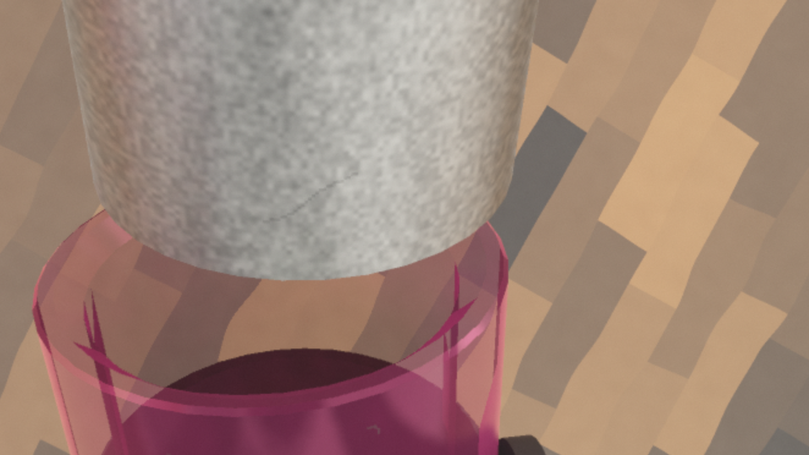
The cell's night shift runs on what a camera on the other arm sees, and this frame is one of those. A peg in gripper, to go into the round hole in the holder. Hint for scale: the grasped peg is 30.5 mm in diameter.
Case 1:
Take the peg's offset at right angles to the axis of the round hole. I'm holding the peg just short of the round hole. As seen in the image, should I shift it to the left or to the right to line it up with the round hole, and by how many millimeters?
To the left, 3.3 mm

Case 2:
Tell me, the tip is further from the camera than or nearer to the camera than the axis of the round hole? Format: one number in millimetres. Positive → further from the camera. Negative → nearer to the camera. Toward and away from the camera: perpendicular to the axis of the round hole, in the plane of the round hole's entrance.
-2.2

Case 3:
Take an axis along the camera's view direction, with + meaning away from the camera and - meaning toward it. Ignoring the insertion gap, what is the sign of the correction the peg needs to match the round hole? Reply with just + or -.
+

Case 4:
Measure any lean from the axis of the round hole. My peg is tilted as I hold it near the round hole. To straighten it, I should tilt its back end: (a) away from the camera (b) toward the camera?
a

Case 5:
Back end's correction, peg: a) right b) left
b

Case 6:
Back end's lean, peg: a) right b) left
a
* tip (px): (301, 153)
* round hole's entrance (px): (267, 259)
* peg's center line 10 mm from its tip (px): (299, 23)
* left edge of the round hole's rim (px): (80, 276)
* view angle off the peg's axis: 60 degrees
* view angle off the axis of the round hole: 59 degrees
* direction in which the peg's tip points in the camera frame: [0.03, 0.77, 0.64]

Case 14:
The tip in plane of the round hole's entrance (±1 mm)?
no
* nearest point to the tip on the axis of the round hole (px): (256, 145)
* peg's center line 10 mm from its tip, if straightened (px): (291, 18)
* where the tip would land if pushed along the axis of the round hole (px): (310, 269)
